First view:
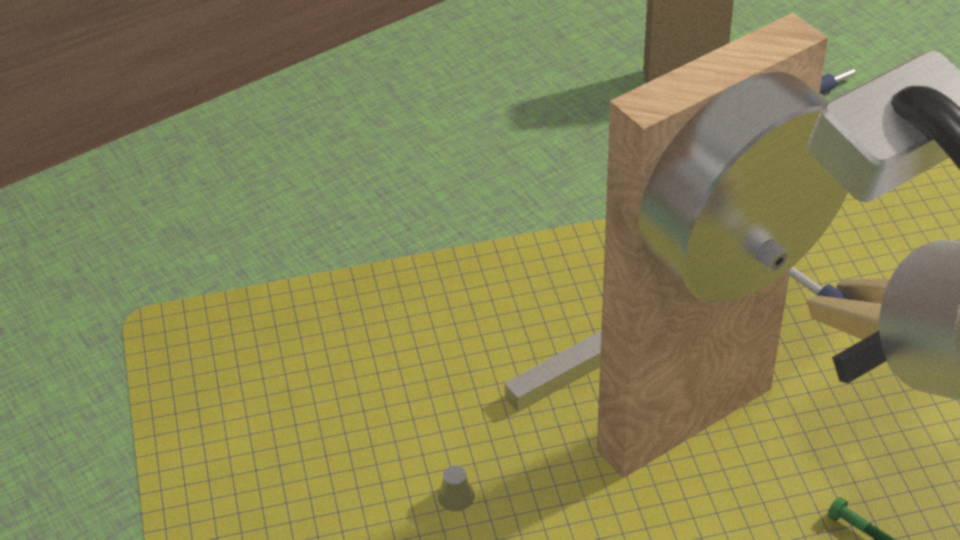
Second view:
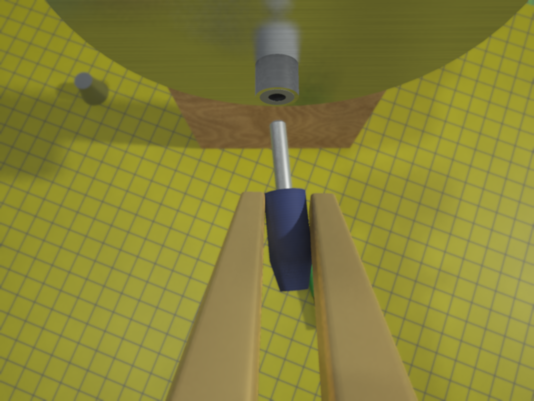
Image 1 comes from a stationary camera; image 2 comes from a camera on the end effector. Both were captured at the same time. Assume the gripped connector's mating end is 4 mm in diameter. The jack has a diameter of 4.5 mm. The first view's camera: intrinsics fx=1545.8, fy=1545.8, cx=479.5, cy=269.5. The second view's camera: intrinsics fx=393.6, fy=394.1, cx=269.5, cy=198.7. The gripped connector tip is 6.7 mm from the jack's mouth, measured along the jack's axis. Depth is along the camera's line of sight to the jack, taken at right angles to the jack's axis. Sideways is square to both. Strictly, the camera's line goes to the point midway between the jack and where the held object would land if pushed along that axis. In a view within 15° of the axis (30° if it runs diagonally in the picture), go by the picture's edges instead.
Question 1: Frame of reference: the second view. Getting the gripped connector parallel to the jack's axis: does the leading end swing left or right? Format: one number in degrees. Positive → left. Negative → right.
-5

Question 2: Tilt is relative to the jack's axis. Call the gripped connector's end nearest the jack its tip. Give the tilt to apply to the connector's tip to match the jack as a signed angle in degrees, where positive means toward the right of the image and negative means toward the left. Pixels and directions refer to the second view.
+5°
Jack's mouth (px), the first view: (779, 261)
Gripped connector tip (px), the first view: (790, 270)
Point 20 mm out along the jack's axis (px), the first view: (812, 289)
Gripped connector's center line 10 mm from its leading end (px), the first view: (808, 283)
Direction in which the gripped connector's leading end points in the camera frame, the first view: [-0.64, -0.54, 0.55]
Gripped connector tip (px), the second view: (277, 122)
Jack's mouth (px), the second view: (277, 97)
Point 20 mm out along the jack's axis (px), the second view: (277, 174)
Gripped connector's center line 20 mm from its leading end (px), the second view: (285, 201)
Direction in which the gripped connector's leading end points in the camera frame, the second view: [-0.09, -0.98, 0.19]
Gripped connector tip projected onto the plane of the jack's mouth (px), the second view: (277, 97)
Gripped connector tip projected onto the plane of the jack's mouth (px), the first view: (779, 261)
